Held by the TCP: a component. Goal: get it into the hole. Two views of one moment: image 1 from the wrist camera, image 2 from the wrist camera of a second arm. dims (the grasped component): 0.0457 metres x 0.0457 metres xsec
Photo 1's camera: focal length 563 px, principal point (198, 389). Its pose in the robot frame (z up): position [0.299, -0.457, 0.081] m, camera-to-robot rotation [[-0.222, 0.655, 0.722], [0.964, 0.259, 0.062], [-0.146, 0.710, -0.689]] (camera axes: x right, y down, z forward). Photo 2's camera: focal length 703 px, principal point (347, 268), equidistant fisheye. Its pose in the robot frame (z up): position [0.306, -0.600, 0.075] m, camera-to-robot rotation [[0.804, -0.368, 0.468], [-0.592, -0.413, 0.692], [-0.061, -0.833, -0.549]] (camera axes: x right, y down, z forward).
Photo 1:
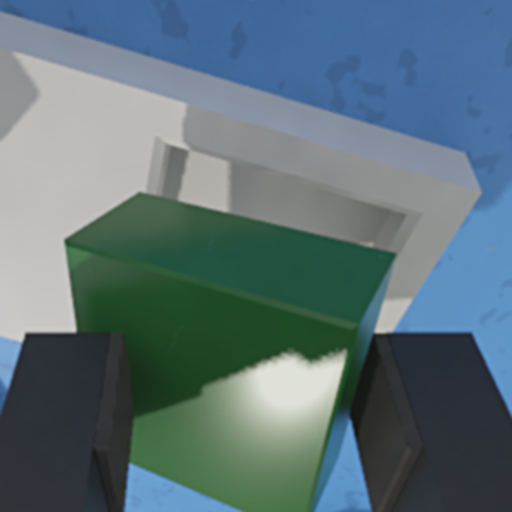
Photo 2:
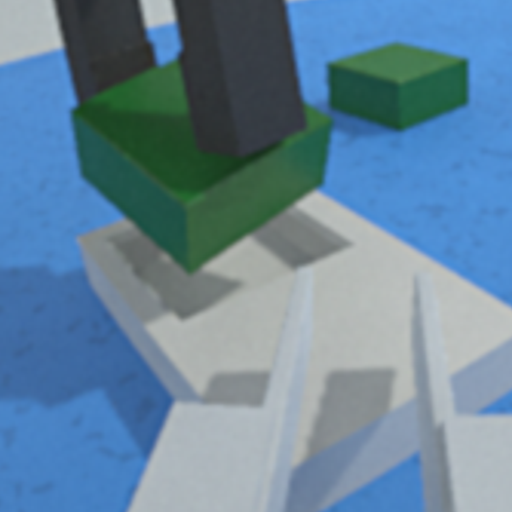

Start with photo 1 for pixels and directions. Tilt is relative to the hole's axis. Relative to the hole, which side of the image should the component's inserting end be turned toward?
Left
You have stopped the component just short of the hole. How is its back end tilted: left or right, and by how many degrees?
Left, 19.1°
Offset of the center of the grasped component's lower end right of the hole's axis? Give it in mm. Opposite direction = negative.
1
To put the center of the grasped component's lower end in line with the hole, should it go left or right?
Left
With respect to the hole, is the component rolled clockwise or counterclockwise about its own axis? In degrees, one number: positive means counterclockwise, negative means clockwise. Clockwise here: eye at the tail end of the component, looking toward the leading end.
12.8
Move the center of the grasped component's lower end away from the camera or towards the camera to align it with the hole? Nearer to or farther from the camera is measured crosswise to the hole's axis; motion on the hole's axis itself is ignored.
Away
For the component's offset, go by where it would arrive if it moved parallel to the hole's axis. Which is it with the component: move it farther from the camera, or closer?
Move it farther from the camera, 3 mm.
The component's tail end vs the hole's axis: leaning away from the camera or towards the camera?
Towards
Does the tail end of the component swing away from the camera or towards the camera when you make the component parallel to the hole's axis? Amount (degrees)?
4.5° away
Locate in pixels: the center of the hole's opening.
(250, 285)
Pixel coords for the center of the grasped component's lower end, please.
(247, 331)
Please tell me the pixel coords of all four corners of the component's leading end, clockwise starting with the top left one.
(144, 194), (393, 254), (337, 452), (150, 383)
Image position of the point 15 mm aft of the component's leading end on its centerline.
(213, 375)
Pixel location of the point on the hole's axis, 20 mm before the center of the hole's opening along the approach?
(242, 344)
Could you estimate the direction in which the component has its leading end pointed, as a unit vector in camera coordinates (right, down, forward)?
[0.46, -0.57, 0.68]
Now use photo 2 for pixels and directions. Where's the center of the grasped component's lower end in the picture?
(200, 181)
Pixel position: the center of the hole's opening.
(222, 241)
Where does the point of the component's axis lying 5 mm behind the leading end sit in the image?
(200, 167)
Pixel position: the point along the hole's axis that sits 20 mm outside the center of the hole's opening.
(211, 176)
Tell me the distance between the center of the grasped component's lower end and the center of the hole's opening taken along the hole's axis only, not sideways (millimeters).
20
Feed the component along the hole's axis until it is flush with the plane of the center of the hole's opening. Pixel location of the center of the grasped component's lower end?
(212, 245)
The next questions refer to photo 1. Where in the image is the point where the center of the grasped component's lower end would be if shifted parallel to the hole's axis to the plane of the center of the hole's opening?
(255, 274)
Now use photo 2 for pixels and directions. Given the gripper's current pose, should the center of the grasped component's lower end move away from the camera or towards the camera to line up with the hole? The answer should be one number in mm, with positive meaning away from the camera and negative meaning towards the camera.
1
